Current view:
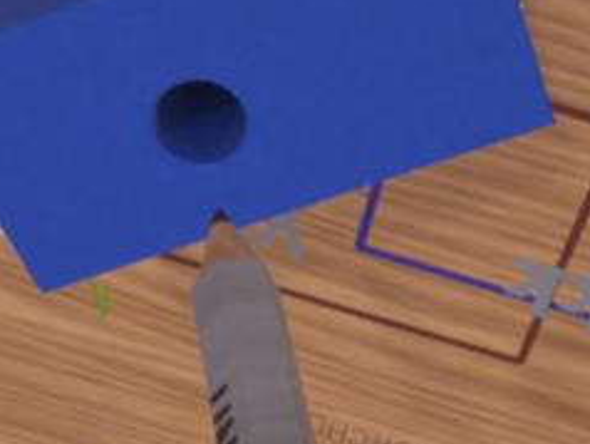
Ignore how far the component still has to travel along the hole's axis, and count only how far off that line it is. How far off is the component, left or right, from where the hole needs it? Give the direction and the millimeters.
3 mm right

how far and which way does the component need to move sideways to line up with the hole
3 mm left

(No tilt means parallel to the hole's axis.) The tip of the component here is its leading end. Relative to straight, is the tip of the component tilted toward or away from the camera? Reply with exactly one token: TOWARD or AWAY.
TOWARD

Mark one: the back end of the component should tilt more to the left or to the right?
left

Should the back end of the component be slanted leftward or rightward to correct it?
It should be slanted leftward.

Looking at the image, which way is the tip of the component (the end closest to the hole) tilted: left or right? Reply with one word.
left

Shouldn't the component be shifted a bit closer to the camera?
No

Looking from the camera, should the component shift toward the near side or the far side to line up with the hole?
Far side

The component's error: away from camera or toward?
Toward the camera.
